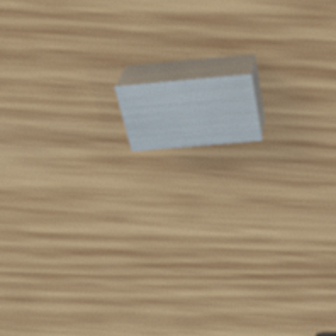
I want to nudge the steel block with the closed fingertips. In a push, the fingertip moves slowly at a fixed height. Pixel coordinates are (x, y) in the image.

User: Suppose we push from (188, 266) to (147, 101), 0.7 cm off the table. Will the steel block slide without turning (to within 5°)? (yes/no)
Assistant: no
